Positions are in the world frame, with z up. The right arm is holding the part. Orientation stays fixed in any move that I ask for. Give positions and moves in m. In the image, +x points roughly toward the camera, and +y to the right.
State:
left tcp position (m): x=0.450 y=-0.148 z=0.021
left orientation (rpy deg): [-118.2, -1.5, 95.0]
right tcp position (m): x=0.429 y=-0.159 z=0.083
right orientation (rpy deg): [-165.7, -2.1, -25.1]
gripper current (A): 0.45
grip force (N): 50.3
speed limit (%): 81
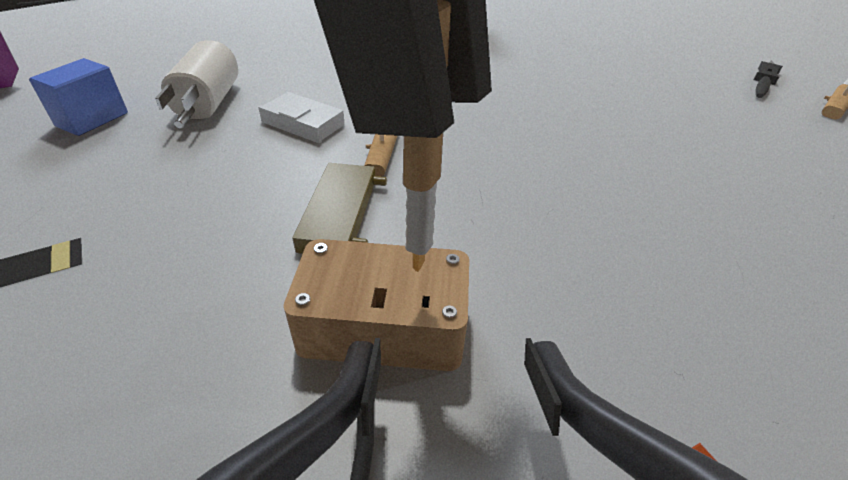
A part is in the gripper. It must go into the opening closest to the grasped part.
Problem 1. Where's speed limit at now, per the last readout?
81%
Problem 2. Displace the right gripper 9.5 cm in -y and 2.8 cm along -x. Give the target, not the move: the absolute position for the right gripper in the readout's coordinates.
x=0.401 y=-0.254 z=0.083
